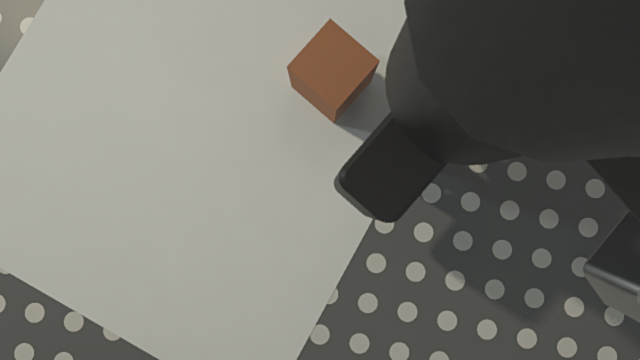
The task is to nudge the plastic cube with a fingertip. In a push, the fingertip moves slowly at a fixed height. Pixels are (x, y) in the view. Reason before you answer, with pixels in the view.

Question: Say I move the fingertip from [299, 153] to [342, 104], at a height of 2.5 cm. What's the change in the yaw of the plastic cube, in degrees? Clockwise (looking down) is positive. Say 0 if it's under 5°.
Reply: Center of mass: [332, 75]
Looking along the push, its line passes 2.0 cm right of the center of mass.
Pushing on the right turns it counterclockwise.
Answer: -27
